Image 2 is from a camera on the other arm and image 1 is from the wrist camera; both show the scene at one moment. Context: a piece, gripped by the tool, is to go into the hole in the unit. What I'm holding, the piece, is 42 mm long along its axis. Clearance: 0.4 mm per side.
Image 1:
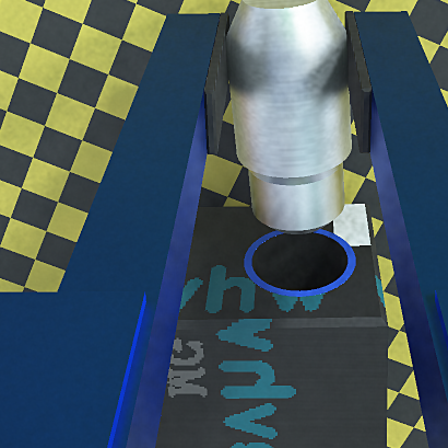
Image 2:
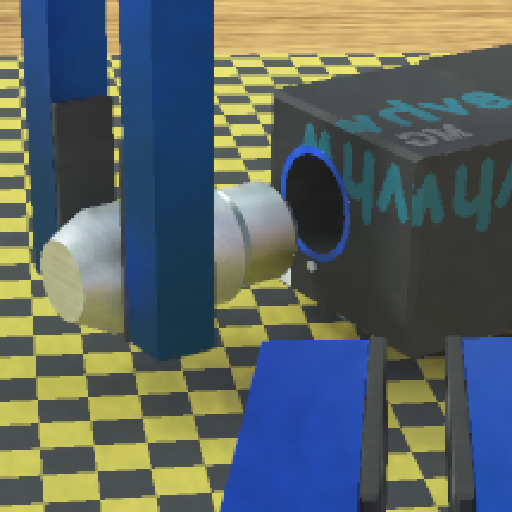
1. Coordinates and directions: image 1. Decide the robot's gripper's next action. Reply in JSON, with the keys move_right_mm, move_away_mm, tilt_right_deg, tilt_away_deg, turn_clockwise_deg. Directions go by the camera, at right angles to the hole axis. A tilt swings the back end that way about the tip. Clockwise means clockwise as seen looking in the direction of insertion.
{"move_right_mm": -0.2, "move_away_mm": -2.7, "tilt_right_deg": 2, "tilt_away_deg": 0, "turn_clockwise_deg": 0}
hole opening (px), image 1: (299, 259)
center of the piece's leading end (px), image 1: (299, 215)
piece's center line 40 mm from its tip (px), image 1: (283, 7)
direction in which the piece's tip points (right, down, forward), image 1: [0.08, 0.93, 0.37]
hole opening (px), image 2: (314, 204)
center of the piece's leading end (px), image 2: (277, 226)
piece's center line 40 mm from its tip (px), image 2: (73, 278)
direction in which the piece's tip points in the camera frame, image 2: [0.76, -0.27, 0.59]
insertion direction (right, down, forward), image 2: [0.79, -0.25, 0.57]
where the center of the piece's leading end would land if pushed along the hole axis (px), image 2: (313, 218)
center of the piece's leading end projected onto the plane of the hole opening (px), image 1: (300, 250)
